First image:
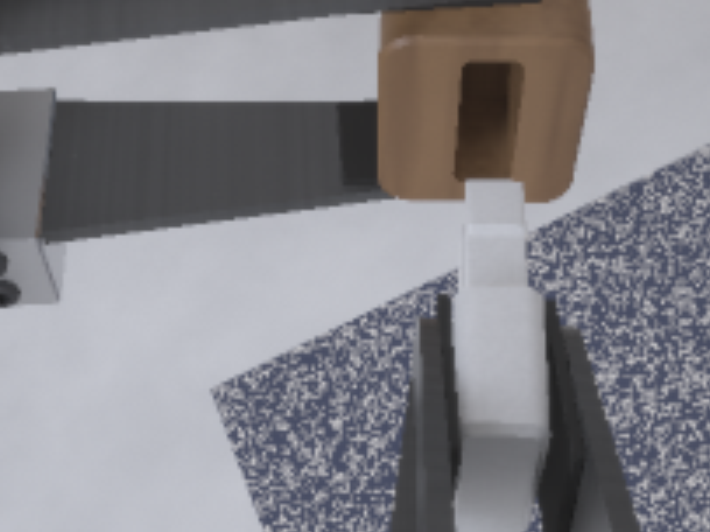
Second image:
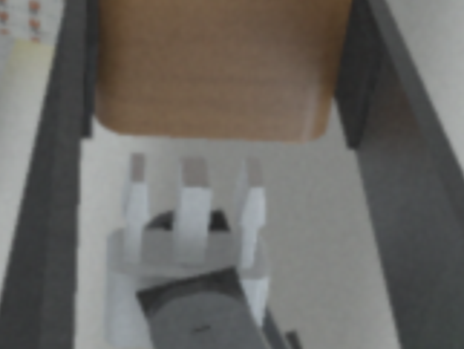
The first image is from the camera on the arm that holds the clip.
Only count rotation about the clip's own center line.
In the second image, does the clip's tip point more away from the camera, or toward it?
Toward
